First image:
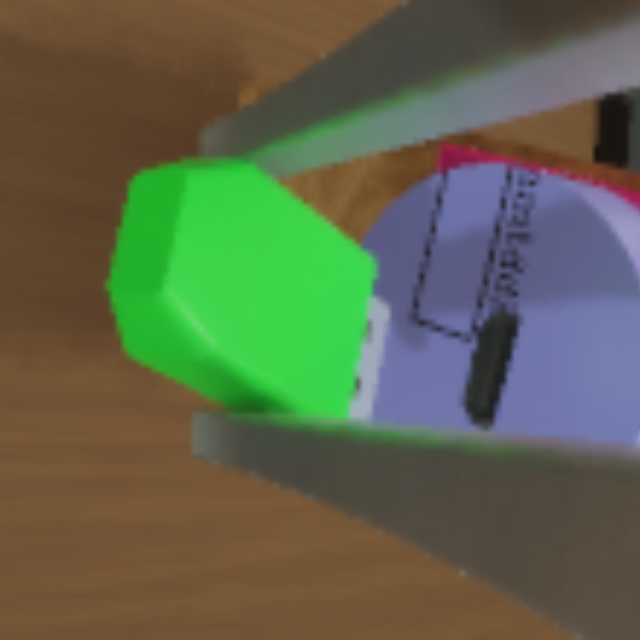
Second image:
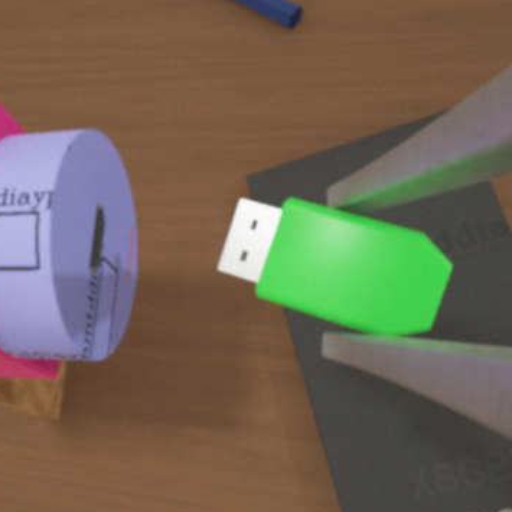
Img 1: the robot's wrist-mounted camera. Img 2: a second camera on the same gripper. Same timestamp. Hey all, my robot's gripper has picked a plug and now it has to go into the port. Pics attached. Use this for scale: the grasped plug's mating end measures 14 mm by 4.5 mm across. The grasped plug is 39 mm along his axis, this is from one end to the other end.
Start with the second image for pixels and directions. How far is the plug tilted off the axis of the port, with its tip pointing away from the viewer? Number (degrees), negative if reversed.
7
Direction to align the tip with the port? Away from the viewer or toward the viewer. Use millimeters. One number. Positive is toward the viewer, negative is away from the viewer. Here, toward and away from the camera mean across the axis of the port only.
0.0
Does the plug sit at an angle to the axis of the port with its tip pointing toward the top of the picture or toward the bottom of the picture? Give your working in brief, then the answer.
Tip at [231, 235]
30 mm back along its center line: [387, 282]
If it were straight, that would be at [396, 231]
The difference has a component of 49.9 px toward the bottom of the picture
At about 5.6 px/mm, that's 49.9 / 5.6 = 8.9 mm
Its back end leans asin(8.9 / 30) = 17° that way, so its tip points toward the top of the picture
Answer: Up
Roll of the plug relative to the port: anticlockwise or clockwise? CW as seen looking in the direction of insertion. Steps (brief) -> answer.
Across its tip, its midline runs from [220, 269] to [242, 200]
Matched to the port, that would run from [218, 267] to [245, 203]
So it's rolled about 16° anticlockwise
Answer: Anticlockwise
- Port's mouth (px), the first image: [489, 367]
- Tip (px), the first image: [362, 370]
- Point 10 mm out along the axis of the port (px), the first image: [448, 367]
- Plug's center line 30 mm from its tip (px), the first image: [207, 269]
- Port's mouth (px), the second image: [98, 240]
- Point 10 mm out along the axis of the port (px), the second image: [143, 238]
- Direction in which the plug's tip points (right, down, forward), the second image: [-0.87, -0.31, 0.39]
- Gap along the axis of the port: 28.0 mm
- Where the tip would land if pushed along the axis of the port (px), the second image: [97, 238]
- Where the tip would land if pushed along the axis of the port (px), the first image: [489, 369]
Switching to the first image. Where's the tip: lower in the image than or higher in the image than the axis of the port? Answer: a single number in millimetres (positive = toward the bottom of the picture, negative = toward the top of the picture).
0.2
